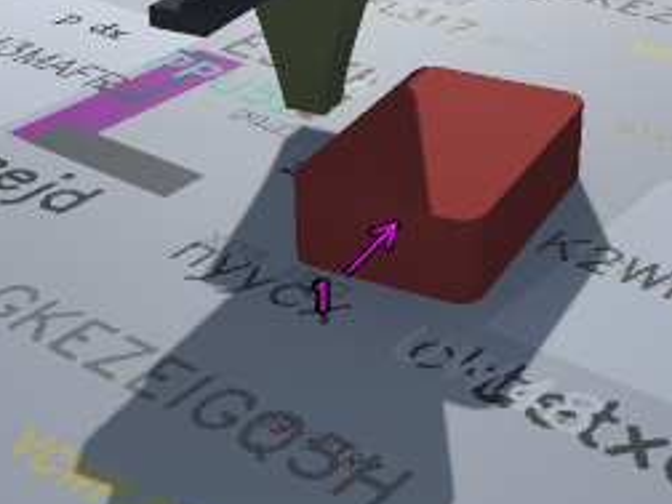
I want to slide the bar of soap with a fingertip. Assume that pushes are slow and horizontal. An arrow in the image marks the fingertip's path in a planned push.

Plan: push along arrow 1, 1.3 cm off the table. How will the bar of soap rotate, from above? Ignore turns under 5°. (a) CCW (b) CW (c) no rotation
c
